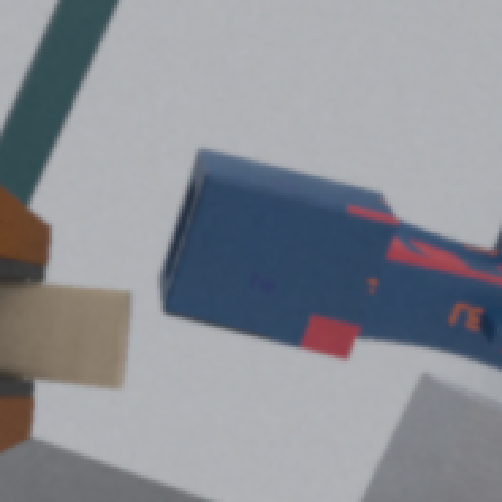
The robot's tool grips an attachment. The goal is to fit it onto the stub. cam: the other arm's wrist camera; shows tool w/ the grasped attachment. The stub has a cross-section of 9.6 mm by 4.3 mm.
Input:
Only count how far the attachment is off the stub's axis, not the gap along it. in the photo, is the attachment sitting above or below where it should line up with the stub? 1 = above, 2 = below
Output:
1
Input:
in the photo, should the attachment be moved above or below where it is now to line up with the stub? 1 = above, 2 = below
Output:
2
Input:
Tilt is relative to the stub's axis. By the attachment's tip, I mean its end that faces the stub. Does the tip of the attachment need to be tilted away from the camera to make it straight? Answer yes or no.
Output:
yes
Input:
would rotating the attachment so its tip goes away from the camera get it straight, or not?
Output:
yes
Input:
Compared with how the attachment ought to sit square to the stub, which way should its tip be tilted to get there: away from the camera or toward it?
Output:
Away from the camera
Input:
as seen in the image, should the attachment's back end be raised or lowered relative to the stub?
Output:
it should be raised.
